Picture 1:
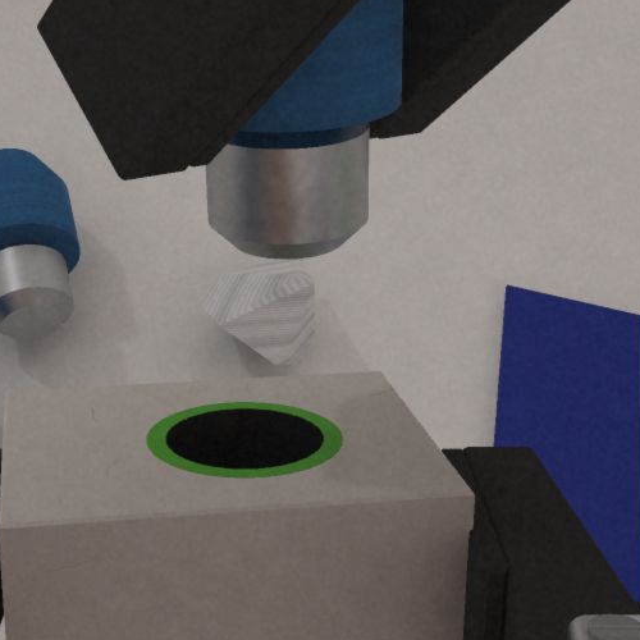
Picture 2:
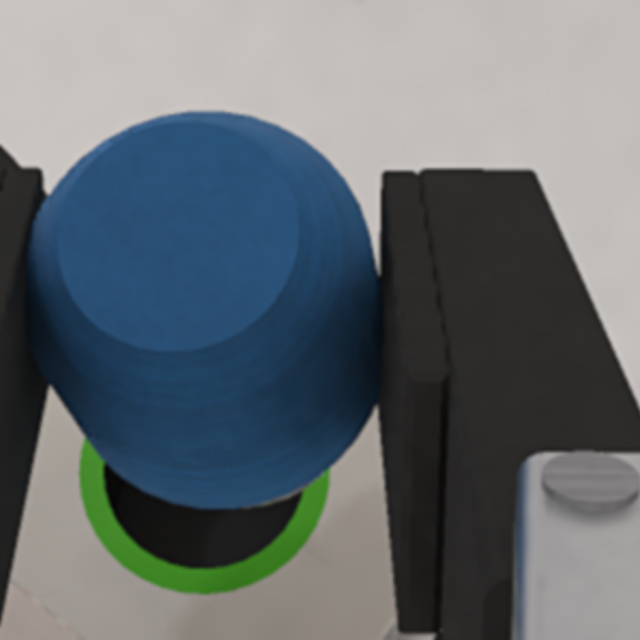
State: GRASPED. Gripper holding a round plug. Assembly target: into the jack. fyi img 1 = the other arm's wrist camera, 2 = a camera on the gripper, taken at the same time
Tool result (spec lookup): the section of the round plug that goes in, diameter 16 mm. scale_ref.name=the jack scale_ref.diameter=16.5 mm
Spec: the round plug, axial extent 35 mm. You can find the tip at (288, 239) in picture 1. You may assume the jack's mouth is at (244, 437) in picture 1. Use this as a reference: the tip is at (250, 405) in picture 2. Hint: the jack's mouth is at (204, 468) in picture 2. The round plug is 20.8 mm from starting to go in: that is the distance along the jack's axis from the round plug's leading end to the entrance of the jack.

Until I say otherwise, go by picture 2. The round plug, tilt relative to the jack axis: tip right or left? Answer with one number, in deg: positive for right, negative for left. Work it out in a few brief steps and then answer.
Tip at (250, 405)
30 mm back along its center line: (189, 260)
If it were straight, that would be at (237, 236)
The difference has a component of 50.8 px left
At about 16.53 px/mm, that's 50.8 / 16.53 = 3.1 mm
Its tail end leans asin(3.1 / 30) = 6° that way, so its tip points right
Answer: 6
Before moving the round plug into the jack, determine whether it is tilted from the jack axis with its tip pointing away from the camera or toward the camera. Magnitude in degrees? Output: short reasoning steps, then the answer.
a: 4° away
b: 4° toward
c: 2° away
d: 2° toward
Tip at (250, 405)
30 mm back along its center line: (189, 260)
If it were straight, that would be at (237, 236)
The difference has a component of 17.7 px toward the camera
At about 15.26 px/mm, that's 17.7 / 15.26 = 1.2 mm
Its tail end leans asin(1.2 / 30) = 2° that way, so its tip points away from the camera
Answer: c
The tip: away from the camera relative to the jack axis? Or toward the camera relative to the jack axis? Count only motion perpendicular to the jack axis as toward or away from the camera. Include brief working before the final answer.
Picture 2: tip at (250, 405), jack at (204, 468)
Picture 1: tip at (288, 239), jack at (244, 437)
Let g be the gap along the axis, d the offset away from picture 2's camera, and s the offset to the right in picture 2
s ≈ 4.0 mm
In picture 2 it looks 3.9 mm out along the axis: 0.31 g + 0.95 d - 0.03 s = 3.9
In picture 1 it looks 19.8 mm out along the axis: 0.92 g + 0.23 d + 0.31 s = 19.8
Solving: g = 20.8 mm, d = -2.6 mm
Answer: toward
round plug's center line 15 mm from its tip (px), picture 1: (285, 91)
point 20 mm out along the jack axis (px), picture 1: (244, 251)
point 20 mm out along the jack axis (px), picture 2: (192, 382)
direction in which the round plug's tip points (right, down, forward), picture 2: [0.13, 0.45, 0.89]
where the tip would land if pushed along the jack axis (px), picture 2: (256, 493)
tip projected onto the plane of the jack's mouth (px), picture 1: (286, 431)
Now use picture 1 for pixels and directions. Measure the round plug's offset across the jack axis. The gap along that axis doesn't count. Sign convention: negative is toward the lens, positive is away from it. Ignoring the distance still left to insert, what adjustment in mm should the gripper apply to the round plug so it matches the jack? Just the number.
-1.7
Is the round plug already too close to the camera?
No
